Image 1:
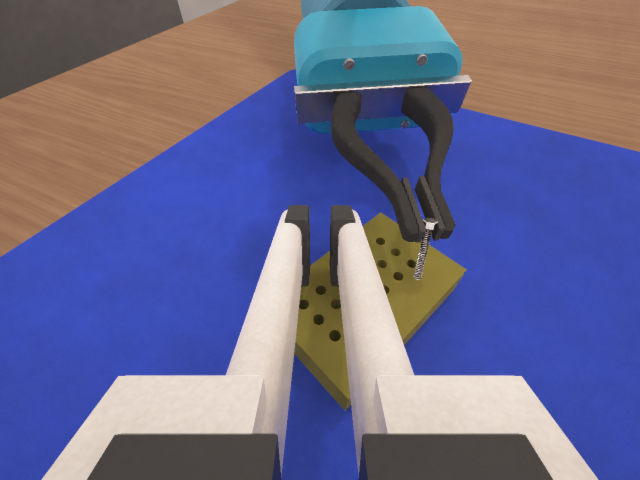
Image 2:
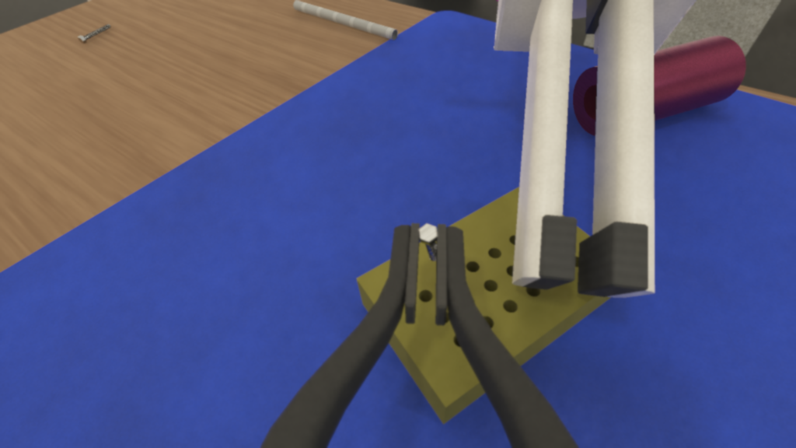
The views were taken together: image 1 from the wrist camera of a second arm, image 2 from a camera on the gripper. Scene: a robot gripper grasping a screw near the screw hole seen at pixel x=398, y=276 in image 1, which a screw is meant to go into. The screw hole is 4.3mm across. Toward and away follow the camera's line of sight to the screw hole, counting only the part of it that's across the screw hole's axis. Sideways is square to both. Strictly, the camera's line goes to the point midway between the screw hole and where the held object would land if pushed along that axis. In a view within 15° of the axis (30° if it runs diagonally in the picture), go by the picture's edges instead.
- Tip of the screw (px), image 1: [417, 277]
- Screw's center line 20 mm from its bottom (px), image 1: [427, 232]
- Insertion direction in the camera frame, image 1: [0.00, 0.64, 0.77]
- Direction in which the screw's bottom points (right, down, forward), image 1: [-0.04, 0.88, 0.48]
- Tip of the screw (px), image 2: [434, 257]
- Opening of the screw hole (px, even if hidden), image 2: [449, 280]
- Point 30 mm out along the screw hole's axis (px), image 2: [455, 218]
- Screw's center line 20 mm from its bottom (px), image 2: [429, 238]
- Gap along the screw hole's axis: 5.7 mm
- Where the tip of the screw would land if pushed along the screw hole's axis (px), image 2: [433, 267]
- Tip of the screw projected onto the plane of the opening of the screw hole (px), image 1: [413, 285]
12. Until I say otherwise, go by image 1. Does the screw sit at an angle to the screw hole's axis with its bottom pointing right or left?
Right
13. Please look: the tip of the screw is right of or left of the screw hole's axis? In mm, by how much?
Right, 7.0 mm
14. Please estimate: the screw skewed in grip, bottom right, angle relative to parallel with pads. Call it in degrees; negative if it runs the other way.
-5
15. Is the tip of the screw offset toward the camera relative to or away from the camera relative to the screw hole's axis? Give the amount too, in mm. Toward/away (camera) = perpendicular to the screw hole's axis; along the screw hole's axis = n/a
Toward, 1.3 mm
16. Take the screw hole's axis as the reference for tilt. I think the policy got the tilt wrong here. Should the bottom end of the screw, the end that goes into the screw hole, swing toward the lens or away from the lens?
away
